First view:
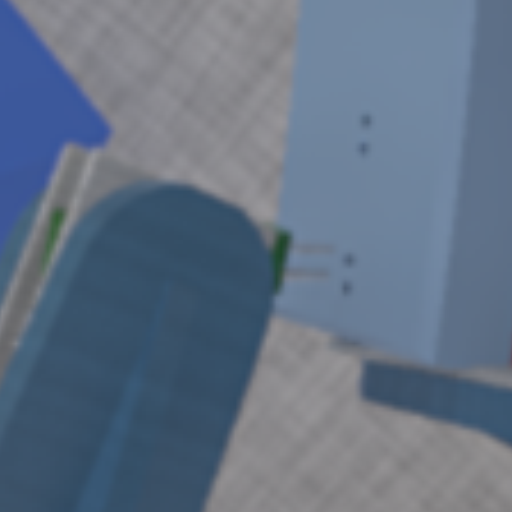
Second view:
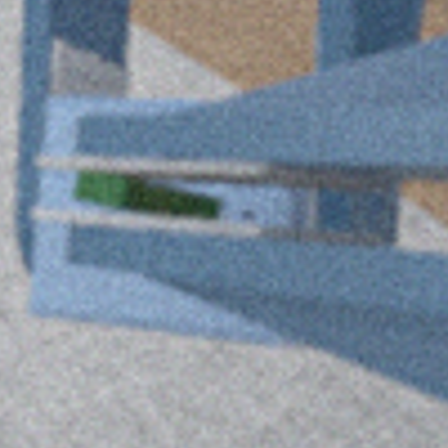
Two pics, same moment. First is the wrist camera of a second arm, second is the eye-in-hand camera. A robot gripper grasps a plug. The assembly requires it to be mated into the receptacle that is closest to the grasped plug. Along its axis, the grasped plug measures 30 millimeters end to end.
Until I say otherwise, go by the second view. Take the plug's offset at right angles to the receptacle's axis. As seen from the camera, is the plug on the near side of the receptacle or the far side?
far

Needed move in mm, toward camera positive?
1 mm

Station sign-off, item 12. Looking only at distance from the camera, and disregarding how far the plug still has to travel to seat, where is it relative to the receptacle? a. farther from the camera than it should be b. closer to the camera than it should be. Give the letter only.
a
